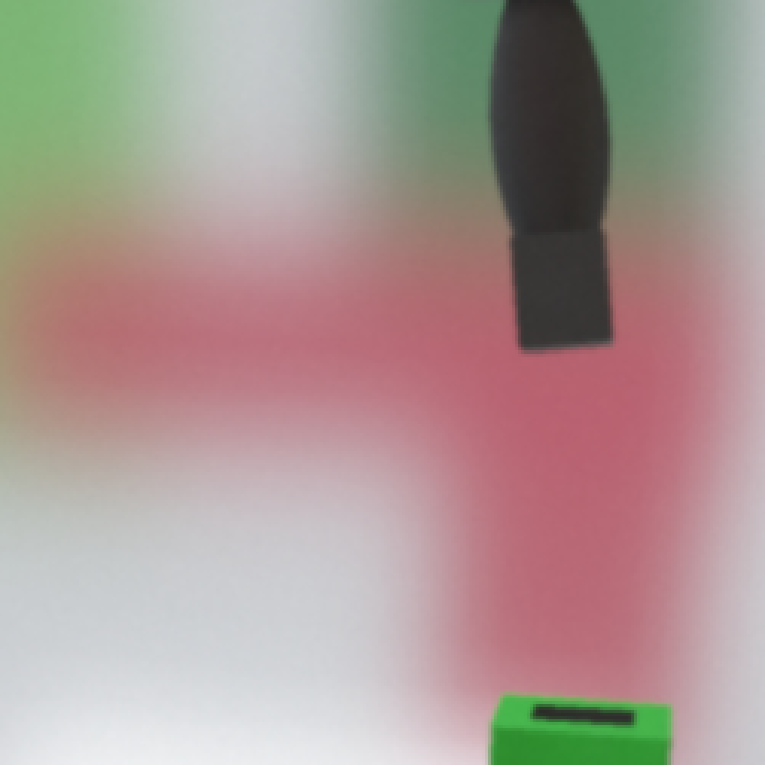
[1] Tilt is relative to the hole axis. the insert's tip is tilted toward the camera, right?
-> yes

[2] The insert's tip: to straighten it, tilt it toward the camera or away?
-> Away, by 8°.

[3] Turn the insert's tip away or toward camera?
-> away

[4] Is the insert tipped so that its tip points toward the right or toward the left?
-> Its tip points toward the right.

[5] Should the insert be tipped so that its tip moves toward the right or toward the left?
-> Its tip should move toward the left.

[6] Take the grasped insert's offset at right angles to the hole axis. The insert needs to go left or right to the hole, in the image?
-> Right

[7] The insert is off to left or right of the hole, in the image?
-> Left
